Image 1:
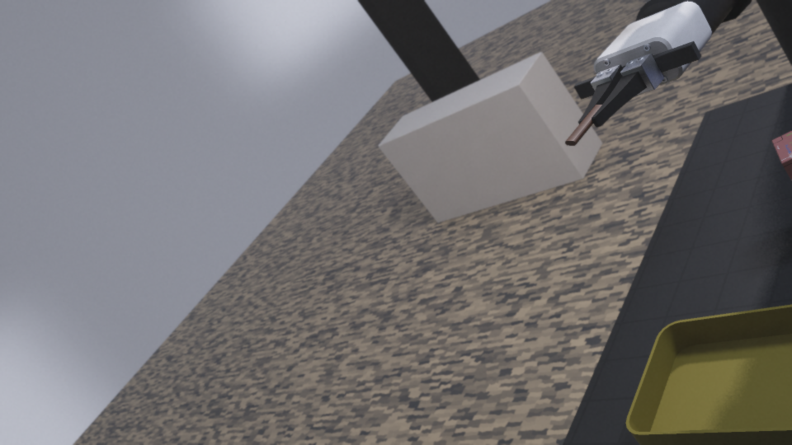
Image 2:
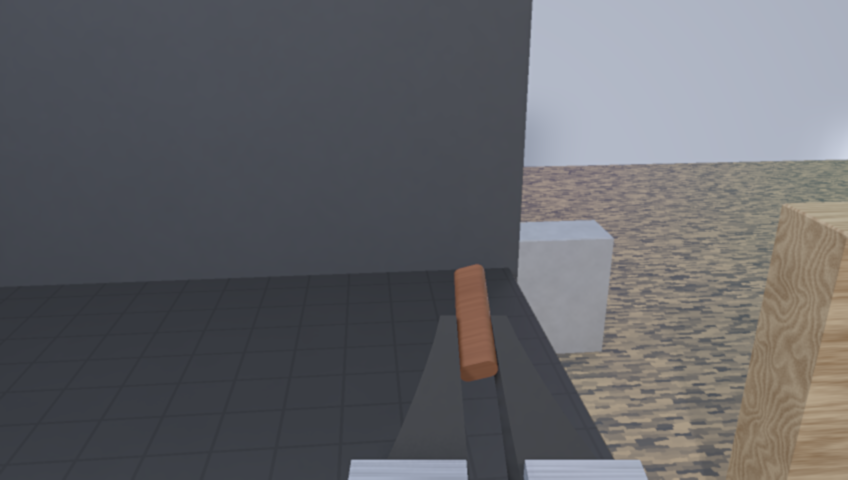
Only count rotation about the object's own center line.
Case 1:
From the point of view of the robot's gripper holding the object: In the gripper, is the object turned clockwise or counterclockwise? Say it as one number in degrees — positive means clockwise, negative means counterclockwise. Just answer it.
-17
